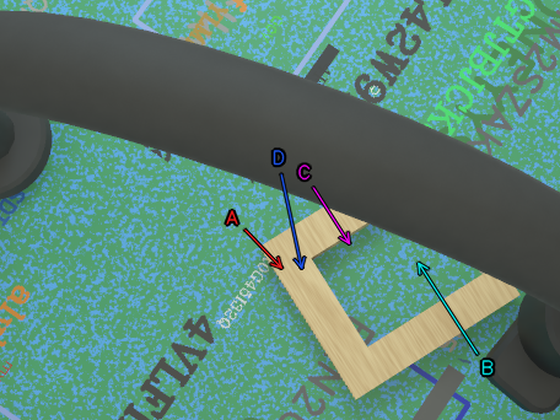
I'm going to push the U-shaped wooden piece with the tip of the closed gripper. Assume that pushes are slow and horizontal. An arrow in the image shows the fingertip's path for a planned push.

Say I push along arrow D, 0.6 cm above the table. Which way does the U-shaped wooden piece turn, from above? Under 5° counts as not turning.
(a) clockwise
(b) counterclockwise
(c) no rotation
b
